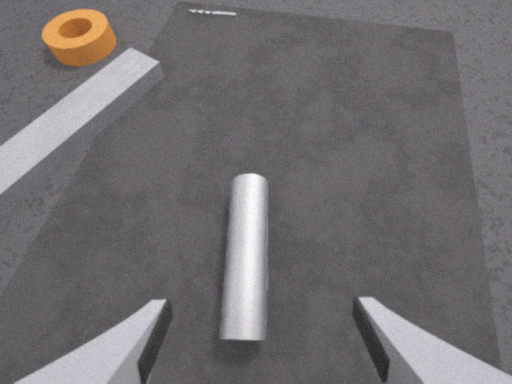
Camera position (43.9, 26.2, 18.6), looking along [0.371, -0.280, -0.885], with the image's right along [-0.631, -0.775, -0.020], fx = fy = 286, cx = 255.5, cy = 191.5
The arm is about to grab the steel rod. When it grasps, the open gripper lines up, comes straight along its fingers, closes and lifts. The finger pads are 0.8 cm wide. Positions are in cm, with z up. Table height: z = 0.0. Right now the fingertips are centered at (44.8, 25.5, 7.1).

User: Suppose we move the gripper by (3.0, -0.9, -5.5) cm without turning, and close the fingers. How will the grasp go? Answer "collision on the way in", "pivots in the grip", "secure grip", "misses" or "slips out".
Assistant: secure grip

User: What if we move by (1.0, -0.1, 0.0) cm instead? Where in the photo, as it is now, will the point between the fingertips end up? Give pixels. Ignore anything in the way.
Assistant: (246, 284)

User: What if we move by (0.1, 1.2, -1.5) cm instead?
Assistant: (237, 328)
